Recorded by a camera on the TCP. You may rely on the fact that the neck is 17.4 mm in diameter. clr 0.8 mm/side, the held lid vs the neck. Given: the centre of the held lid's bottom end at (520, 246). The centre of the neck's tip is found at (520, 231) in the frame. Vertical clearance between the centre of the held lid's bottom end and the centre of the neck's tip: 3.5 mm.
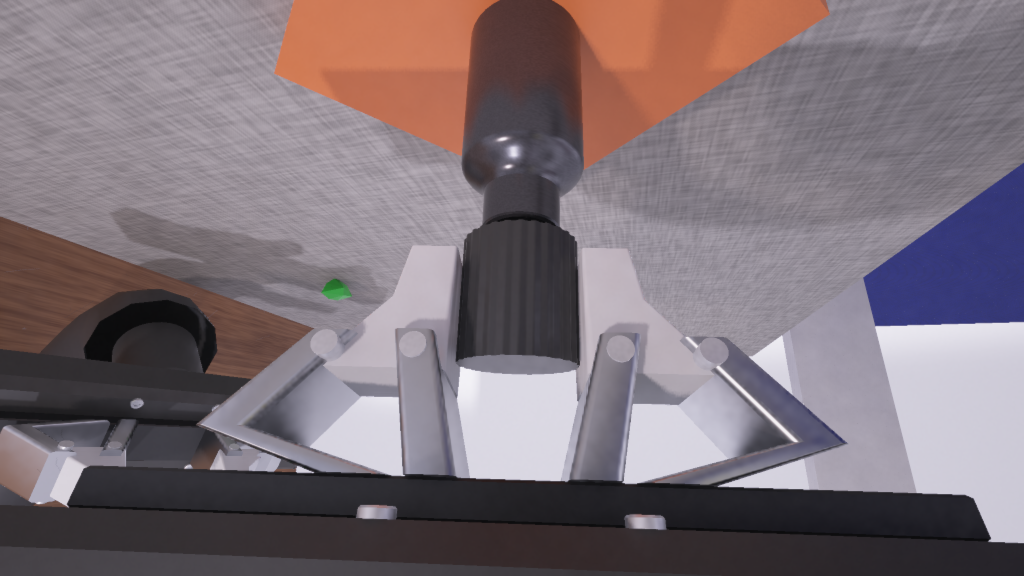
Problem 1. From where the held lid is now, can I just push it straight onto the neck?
Yes. It's lined up and straight, so guide it straight on.
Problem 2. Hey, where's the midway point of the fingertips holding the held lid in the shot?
(519, 272)
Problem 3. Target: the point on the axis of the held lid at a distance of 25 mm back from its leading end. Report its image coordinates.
(517, 359)
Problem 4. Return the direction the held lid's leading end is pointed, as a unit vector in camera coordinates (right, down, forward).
[0.03, -0.94, 0.33]
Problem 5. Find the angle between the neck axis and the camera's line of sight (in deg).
63.6 deg
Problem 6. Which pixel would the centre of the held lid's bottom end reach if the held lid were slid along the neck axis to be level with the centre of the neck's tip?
(520, 231)
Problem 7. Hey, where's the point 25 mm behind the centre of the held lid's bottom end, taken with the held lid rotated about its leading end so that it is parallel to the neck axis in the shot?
(517, 359)
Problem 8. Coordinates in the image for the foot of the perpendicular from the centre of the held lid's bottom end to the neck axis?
(520, 246)
